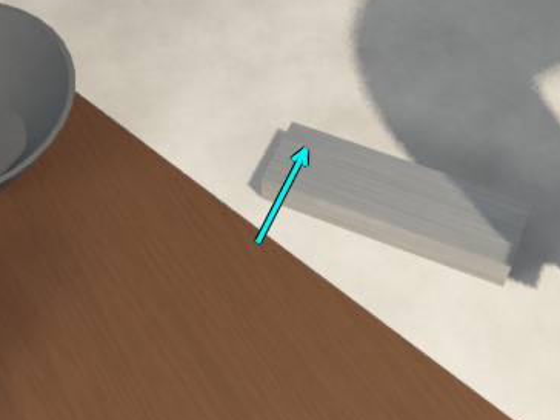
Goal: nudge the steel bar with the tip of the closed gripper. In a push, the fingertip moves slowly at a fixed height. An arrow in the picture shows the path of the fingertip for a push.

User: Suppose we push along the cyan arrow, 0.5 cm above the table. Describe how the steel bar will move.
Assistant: It slides, and turns clockwise by about 25° (seen from above).
